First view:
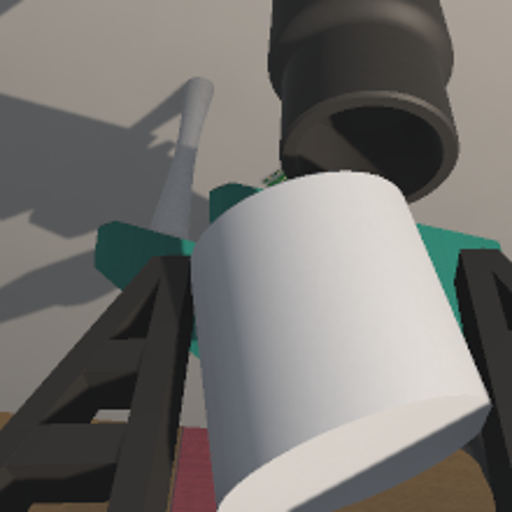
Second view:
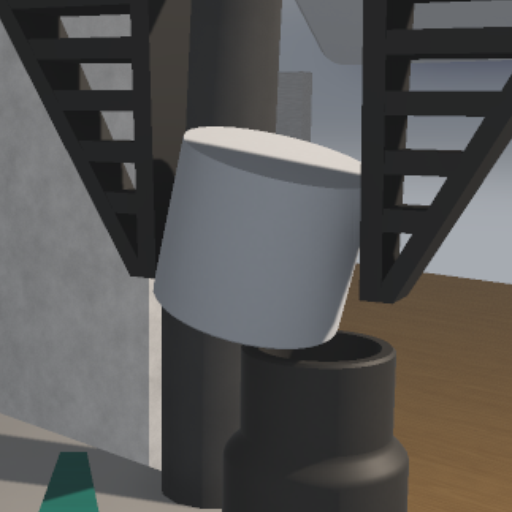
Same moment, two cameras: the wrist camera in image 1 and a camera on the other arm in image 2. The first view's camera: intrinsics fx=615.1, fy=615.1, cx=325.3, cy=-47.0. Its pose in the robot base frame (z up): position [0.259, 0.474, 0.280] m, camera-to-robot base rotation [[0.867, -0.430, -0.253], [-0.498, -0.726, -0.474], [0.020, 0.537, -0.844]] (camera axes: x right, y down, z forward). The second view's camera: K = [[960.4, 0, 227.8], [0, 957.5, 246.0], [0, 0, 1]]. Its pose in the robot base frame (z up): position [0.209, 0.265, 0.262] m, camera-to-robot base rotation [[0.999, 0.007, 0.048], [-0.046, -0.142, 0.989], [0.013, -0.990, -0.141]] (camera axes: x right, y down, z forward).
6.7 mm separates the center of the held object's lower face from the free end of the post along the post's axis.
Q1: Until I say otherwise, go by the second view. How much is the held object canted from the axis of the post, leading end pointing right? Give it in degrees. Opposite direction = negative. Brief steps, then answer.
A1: Leading end at (245, 306)
20 mm back along its center line: (274, 184)
If it were straight, that would be at (247, 177)
The difference has a component of 27.4 px right
At about 6.67 px/mm, that's 27.4 / 6.67 = 4.1 mm
Its back end leans asin(4.1 / 20) = 12° that way, so its leading end points left
=> -12

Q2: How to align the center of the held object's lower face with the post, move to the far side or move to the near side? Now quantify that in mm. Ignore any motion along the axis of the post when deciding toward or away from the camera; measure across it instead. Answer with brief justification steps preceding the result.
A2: The second view: leading end at (245, 306), post at (318, 345)
The first view: leading end at (301, 239), post at (369, 158)
Let g be the gap along the axis, d the offset away from the second view's camera, and s the offset to the right in the second view
s ≈ -11.5 mm
In the second view it looks 5.6 mm out along the axis: 0.97 g + 0.24 d + 0.01 s = 5.6
In the first view it looks 9.3 mm out along the axis: 0.78 g - 0.6 d - 0.19 s = 9.3
Solving: g = 6.7 mm, d = -3.2 mm
=> far side, 3.2 mm

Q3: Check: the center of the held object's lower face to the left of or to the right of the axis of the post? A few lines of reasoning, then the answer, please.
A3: Leading end at (245, 306), post at (318, 345)
Gap along the axis ≈ 6.7 mm
Pushed straight on, it lands at (244, 348)
Its miss has a component of 73.3 px left
Scale that way ≈ 6.38 px/mm
Offset = 73.3 / 6.38 = 11.5 mm
=> left

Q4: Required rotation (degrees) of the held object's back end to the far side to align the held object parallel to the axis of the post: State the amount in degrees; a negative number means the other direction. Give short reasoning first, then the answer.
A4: If it were straight, the held object would be seen about 78° from end-on
It's seen about 68° from end-on
Its back end leans 78 - 68 = 10° to the near side, so its leading end points to the far side
=> 10

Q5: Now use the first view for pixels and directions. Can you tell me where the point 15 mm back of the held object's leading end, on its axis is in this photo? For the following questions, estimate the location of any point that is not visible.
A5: (334, 363)

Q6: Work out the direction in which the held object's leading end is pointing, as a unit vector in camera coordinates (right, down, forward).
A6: [-0.28, -0.58, 0.77]

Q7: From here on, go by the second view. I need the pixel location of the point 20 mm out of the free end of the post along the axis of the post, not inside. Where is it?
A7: (321, 220)

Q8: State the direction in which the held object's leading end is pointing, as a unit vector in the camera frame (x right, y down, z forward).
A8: [-0.21, 0.92, 0.32]

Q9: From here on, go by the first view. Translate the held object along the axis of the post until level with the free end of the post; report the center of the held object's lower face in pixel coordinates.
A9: (302, 195)
